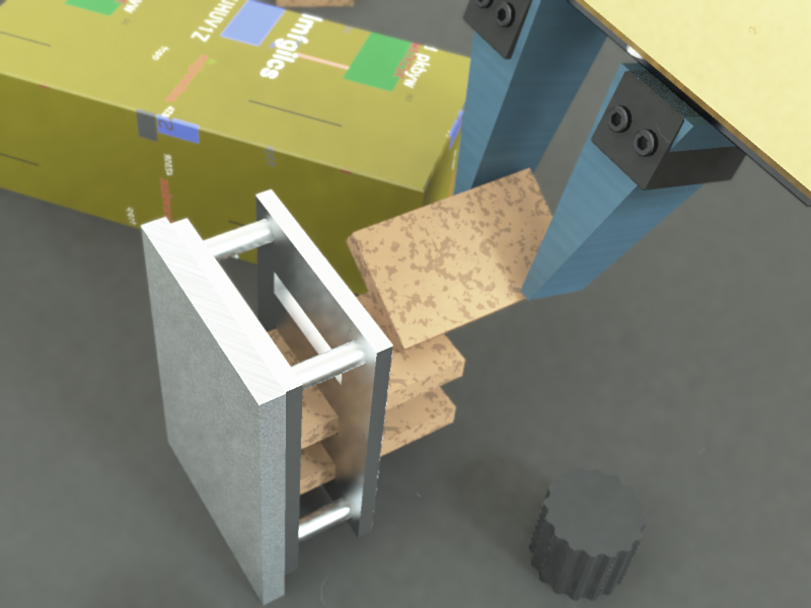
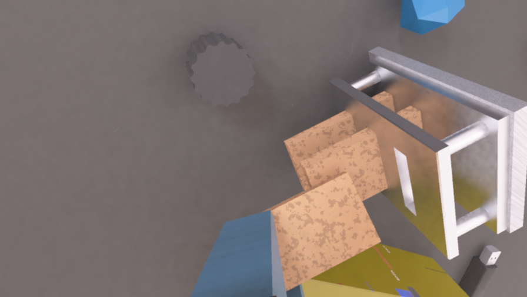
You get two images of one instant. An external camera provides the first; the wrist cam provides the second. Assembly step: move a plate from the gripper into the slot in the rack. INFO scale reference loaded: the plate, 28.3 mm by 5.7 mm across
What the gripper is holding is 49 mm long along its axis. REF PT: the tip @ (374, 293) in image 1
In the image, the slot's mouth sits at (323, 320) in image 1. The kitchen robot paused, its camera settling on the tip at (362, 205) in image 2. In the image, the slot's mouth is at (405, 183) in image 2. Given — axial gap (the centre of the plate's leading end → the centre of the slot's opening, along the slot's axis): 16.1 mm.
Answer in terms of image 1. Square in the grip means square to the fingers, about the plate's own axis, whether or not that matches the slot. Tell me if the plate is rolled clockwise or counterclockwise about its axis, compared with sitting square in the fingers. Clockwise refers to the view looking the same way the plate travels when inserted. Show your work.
Across its tip, its midline runs from (349, 236) to (400, 351)
Square in the fingers, that would run from (343, 253) to (407, 336)
So it's rolled about 31° counterclockwise
=> Counterclockwise
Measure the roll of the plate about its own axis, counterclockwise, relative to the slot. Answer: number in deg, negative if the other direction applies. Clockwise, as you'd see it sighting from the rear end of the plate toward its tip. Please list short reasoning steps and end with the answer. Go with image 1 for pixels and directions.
Across its tip, its midline runs from (349, 236) to (400, 351)
Matched to the slot, that would run from (343, 253) to (407, 336)
So it's rolled about 31° counterclockwise
=> 31
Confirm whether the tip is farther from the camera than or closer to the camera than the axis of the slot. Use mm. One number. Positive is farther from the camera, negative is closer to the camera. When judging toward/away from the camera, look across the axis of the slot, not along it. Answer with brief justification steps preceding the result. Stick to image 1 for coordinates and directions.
Image 1: tip at (374, 293), slot at (323, 320)
Image 2: tip at (362, 205), slot at (405, 183)
Let g be the gap along the axis, d the offset away from image 1's camera, and s the offset downward in image 1
s ≈ -1.2 mm
In image 1 it looks 12.8 mm out along the axis: 0.94 g - 0.34 d = 12.8
In image 2 it looks 17.5 mm out along the axis: 0.94 g + 0.34 d - 0.06 s = 17.5
Solving: g = 16.1 mm, d = 6.8 mm
=> 6.8
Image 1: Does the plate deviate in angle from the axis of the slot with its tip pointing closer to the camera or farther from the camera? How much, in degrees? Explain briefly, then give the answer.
Tip at (374, 293)
30 mm back along its center line: (484, 250)
If it were straight, that would be at (483, 249)
The difference has a component of 1.0 px closer to the camera
At about 2.09 px/mm, that's 1.0 / 2.09 = 0.5 mm
Its rear end leans asin(0.5 / 30) = 1° that way, so its tip points farther from the camera
=> Farther, 1°
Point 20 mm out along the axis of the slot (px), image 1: (402, 288)
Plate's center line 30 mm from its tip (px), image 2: (290, 242)
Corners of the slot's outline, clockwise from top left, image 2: (393, 147), (406, 156), (416, 216), (405, 205)
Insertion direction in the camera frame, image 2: [0.89, -0.44, 0.06]
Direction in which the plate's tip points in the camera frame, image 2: [0.90, -0.44, 0.08]
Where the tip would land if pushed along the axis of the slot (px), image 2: (399, 186)
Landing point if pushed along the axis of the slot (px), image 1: (311, 319)
